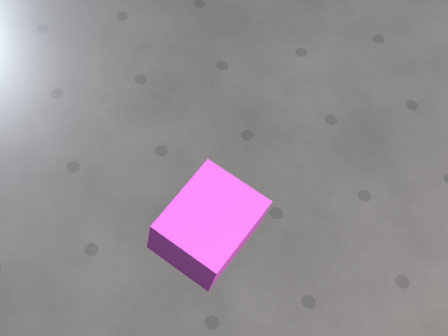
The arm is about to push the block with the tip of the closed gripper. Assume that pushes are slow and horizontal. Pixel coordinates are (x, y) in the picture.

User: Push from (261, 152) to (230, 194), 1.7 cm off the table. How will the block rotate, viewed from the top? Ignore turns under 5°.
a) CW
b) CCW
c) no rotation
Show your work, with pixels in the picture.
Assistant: In the picture, it goes mostly down.
The center of mass is at (208, 224). Projected to the push's height, it's at (209, 220).
The push's line passes through the center of mass.
Pushing down, through the center of mass, slides it with almost no turn.
Answer: c
